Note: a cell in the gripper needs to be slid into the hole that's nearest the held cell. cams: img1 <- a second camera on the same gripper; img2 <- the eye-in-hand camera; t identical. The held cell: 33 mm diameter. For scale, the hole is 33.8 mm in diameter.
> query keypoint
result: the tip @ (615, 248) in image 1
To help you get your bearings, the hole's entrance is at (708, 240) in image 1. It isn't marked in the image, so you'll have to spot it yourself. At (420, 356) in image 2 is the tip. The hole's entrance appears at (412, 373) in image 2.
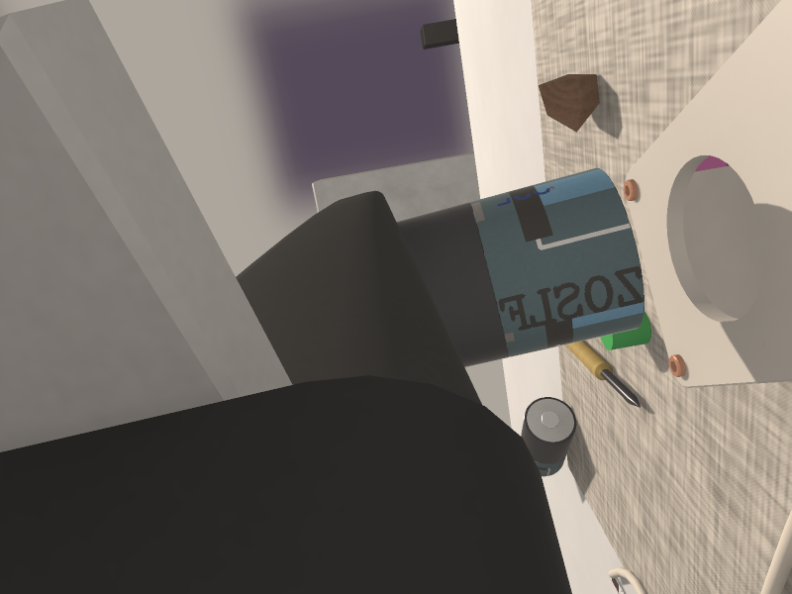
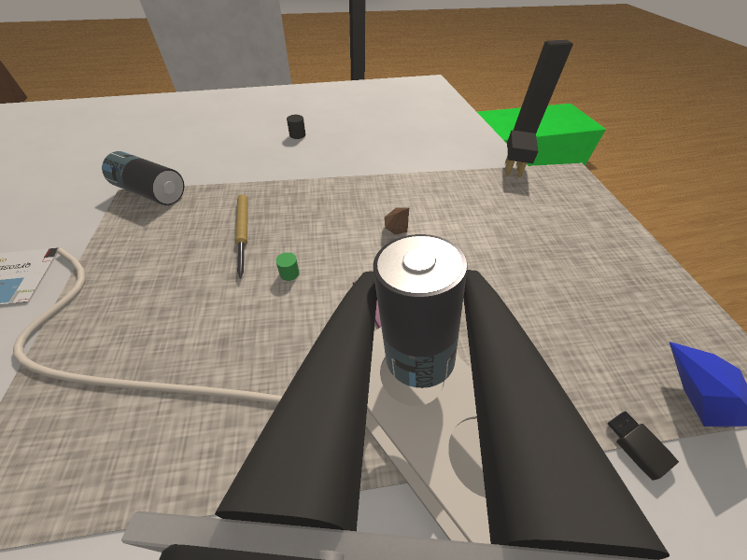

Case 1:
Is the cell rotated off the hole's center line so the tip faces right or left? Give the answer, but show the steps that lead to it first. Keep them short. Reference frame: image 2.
Tip at (420, 356)
50 mm back along its center line: (419, 283)
If it were straight, that would be at (438, 293)
The difference has a component of 21.5 px left
At about 2.74 px/mm, that's 21.5 / 2.74 = 7.8 mm
Its tail end leans asin(7.8 / 50) = 9° that way, so its tip points right
So: Right

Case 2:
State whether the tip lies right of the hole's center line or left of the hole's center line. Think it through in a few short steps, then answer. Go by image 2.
Tip at (420, 356), hole at (412, 373)
Gap along the axis ≈ 18.8 mm
Pushed straight in, it lands at (415, 372)
Its miss has a component of 2.7 px right
Scale that way ≈ 1.95 px/mm
Offset = 2.7 / 1.95 = 1.4 mm
So: Right

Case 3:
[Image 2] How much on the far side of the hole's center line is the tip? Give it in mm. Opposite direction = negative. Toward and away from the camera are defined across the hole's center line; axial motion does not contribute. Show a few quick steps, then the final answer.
Image 2: tip at (420, 356), hole at (412, 373)
Image 1: tip at (615, 248), hole at (708, 240)
Let g be the gap along the axis, d the offset away from image 2's camera, and s the offset to the right in image 2
s ≈ 1.4 mm
In image 2 it looks 8.7 mm out along the axis: 0.42 g + 0.91 d - 0.01 s = 8.7
In image 1 it looks 16.3 mm out along the axis: 0.88 g + 0.33 d - 0.35 s = 16.3
Solving: g = 18.7 mm, d = 0.9 mm
So: 0.9

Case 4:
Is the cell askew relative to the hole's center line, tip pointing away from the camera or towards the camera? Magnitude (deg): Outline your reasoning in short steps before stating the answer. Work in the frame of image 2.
Tip at (420, 356)
50 mm back along its center line: (419, 283)
If it were straight, that would be at (438, 293)
The difference has a component of 5.5 px away from the camera
At about 2.09 px/mm, that's 5.5 / 2.09 = 2.6 mm
Its tail end leans asin(2.6 / 50) = 3° that way, so its tip points towards the camera
So: Towards, 3°
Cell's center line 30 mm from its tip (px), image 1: (469, 284)
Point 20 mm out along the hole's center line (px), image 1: (610, 257)
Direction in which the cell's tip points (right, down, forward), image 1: [0.96, -0.24, -0.16]
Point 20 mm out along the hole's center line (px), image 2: (417, 355)
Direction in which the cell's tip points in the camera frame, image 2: [0.10, 0.71, 0.70]
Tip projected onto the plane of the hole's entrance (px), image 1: (708, 232)
